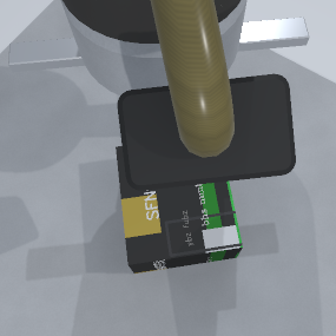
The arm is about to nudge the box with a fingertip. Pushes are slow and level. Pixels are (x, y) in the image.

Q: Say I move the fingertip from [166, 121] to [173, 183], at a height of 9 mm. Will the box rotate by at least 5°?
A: No

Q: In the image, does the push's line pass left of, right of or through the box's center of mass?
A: Through it

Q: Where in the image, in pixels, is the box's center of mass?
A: [176, 202]

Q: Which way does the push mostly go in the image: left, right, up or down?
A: down
